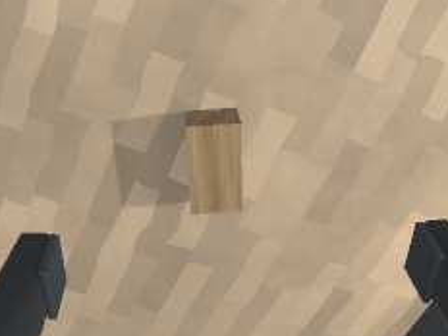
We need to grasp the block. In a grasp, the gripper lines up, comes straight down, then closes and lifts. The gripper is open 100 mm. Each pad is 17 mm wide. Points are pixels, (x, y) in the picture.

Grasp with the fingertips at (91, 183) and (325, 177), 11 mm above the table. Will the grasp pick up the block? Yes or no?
Yes
